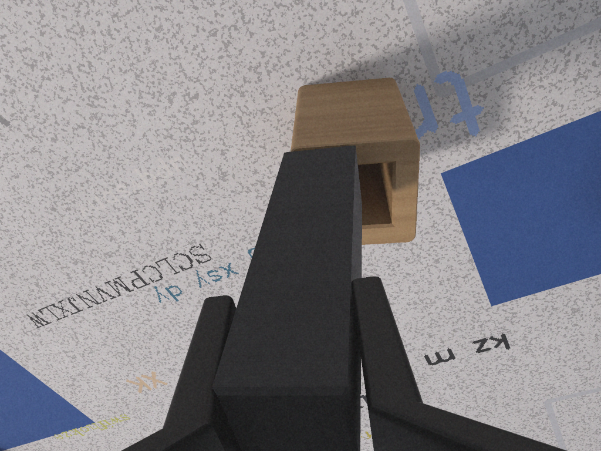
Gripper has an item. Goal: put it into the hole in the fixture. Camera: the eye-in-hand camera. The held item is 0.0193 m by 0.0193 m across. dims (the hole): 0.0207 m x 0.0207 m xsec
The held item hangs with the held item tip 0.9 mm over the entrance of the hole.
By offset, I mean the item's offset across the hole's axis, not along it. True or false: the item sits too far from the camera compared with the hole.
False
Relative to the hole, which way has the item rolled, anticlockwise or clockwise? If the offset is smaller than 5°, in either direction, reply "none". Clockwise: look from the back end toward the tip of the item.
none
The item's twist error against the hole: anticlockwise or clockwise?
The twist error is anticlockwise.
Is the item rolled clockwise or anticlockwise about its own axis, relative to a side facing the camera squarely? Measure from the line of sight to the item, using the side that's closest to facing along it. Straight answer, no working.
anticlockwise
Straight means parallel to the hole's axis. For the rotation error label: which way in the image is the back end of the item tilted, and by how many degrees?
Left, 4°
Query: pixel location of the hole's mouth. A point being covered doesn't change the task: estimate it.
(356, 198)
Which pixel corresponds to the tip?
(324, 178)
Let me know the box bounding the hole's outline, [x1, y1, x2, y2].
[317, 163, 393, 229]
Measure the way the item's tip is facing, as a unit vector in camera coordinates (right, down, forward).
[0.11, -0.58, 0.81]
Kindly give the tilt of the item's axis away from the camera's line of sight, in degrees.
30°
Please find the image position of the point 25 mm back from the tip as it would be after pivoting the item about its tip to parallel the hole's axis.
(324, 231)
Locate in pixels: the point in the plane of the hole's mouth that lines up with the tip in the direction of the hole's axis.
(324, 177)
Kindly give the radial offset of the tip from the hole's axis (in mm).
12 mm
